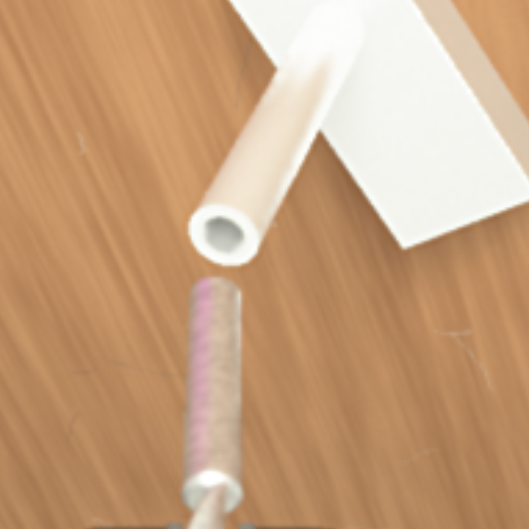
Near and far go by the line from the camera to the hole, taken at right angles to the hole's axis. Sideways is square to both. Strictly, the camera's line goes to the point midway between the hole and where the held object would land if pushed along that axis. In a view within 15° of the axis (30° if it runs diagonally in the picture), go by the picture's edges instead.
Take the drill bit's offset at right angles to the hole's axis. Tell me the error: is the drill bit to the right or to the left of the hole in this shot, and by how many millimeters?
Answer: To the right, 2.1 millimeters

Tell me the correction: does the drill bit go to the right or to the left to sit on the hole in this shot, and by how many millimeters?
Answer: To the left, 2.1 millimeters

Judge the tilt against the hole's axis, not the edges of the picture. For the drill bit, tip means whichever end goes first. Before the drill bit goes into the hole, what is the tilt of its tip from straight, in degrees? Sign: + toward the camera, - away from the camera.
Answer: -6°

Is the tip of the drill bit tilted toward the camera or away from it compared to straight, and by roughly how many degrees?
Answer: Away from the camera, 6°

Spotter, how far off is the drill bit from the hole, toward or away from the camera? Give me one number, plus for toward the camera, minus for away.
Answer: +12.2 mm

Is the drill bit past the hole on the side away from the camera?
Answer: No

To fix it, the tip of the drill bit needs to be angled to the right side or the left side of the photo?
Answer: It needs to be angled to the right side.
